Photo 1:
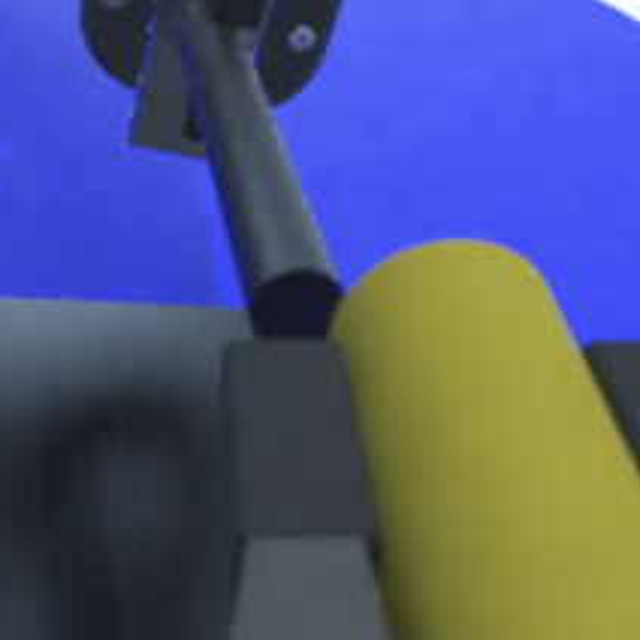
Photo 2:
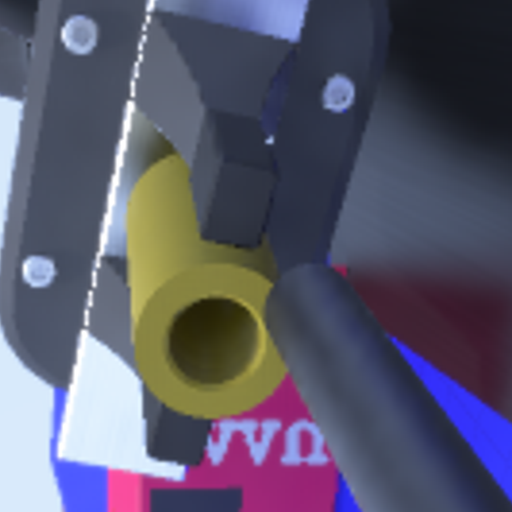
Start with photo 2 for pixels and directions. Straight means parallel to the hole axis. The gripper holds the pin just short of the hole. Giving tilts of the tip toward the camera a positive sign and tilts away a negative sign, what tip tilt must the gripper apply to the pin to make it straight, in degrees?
+2.6°

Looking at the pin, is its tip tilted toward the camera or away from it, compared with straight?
away

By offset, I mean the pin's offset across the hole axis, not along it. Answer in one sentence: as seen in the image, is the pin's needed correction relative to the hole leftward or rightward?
Its needed correction is leftward.

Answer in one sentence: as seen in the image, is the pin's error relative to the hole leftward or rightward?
Its error is rightward.

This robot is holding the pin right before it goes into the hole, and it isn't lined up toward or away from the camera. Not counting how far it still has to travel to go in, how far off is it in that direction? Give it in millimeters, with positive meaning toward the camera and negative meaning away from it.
+5.7 mm

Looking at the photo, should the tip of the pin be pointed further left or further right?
It should be pointed further right.
